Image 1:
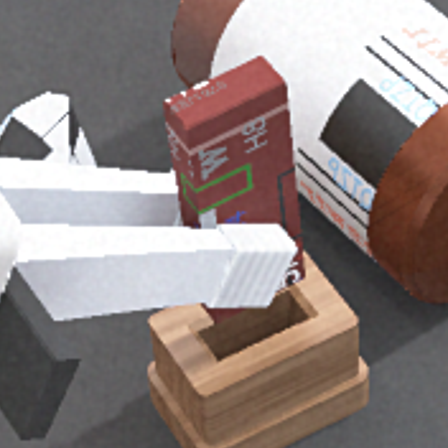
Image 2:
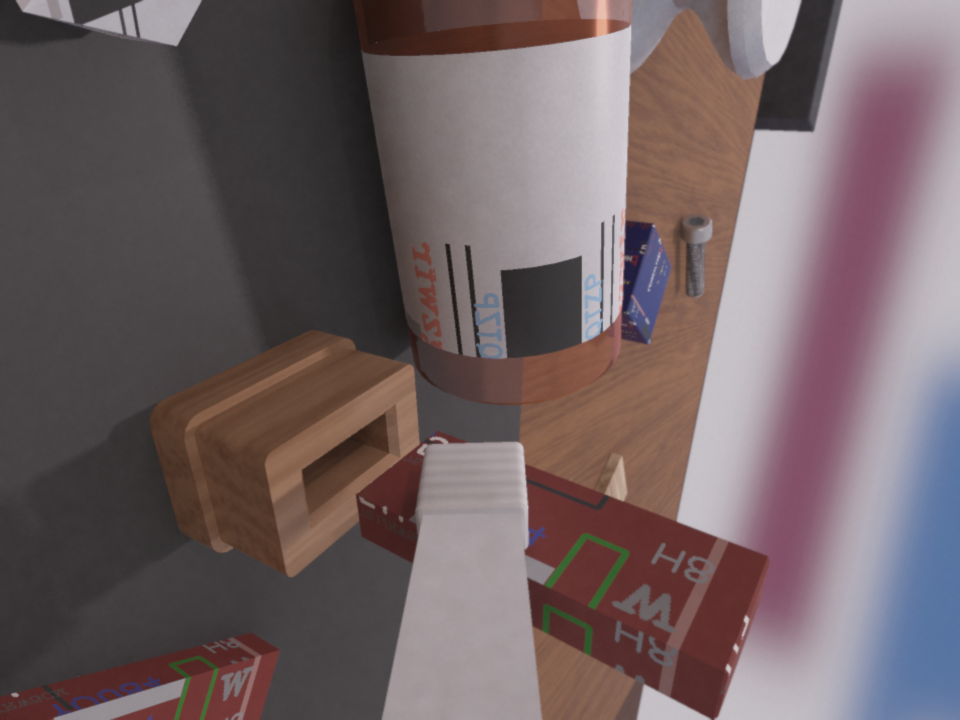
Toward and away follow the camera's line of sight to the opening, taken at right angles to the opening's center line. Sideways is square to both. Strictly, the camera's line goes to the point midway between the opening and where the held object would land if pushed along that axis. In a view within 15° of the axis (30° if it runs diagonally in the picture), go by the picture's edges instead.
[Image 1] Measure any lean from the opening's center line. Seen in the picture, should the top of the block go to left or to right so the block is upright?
right
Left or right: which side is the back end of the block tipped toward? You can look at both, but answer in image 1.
Left
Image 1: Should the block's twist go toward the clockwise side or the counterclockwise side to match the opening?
clockwise
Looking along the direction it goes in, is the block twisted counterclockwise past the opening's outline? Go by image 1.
Yes.
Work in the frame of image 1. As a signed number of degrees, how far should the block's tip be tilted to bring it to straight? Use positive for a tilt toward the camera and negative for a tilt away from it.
+2.2°
